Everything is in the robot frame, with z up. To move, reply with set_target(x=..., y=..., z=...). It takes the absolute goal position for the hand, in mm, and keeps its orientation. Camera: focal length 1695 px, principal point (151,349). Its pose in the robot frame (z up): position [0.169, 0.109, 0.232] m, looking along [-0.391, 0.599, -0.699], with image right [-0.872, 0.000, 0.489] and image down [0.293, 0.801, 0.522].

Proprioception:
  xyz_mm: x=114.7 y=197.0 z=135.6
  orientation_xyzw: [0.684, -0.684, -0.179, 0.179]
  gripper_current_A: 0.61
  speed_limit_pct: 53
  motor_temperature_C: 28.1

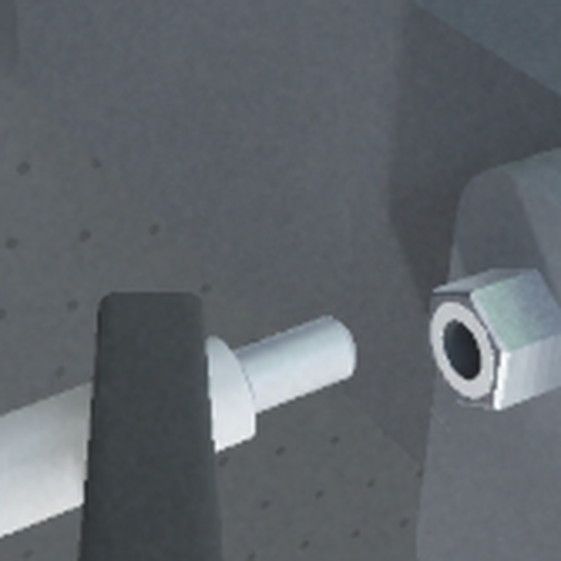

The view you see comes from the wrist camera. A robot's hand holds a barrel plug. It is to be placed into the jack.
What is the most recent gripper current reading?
0.61 A
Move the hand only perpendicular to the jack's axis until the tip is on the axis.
set_target(x=114.7, y=202.6, z=135.5)
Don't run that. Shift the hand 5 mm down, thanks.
set_target(x=114.7, y=197.0, z=130.6)
